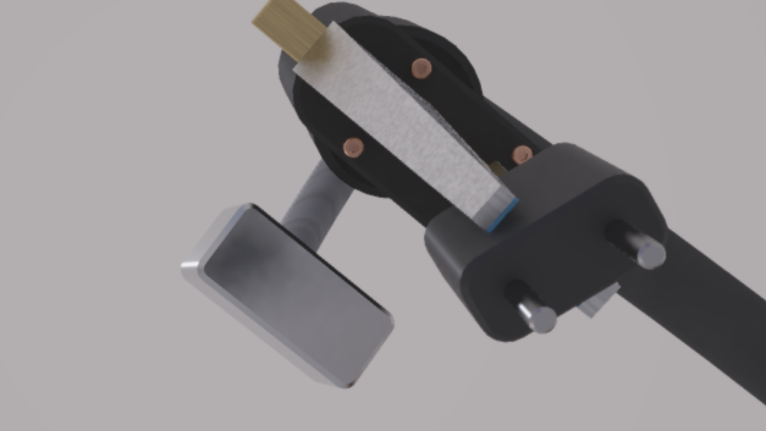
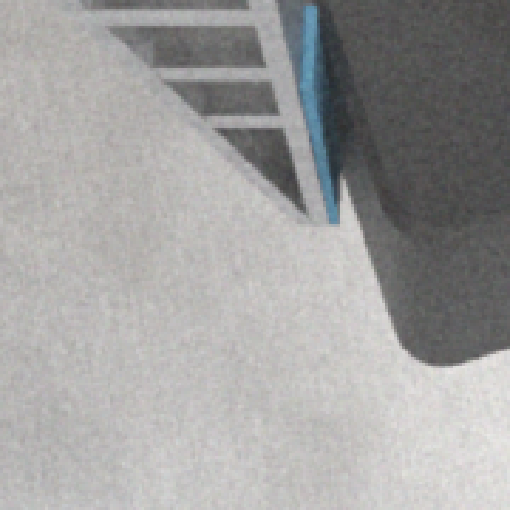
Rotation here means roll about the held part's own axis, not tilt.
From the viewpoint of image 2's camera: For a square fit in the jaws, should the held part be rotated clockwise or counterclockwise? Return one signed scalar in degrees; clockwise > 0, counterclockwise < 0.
18

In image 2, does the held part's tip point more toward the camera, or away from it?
away
